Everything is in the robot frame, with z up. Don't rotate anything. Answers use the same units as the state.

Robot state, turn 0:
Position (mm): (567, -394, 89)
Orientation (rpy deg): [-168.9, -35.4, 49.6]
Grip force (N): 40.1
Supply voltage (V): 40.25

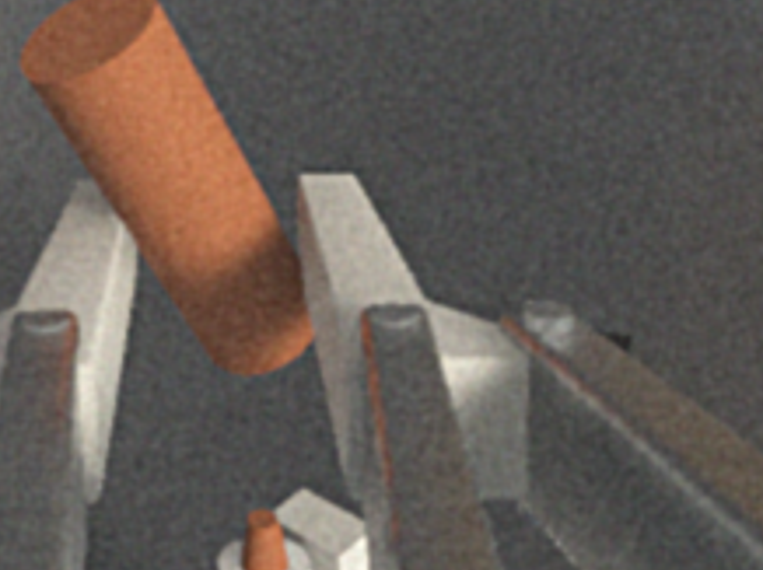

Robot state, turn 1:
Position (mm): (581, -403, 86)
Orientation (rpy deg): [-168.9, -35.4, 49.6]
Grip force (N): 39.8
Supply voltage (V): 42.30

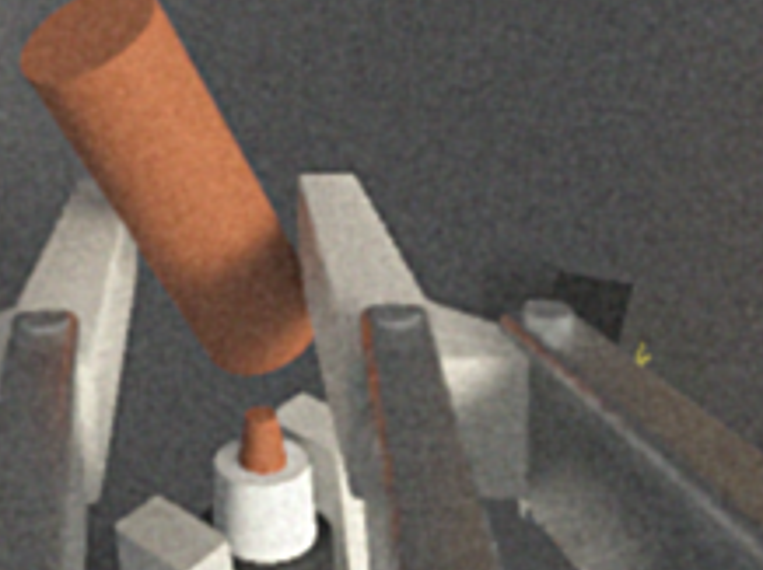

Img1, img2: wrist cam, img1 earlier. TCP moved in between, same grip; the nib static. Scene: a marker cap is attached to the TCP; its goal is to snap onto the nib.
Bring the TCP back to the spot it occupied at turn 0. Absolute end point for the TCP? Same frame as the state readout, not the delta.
(567, -394, 89)
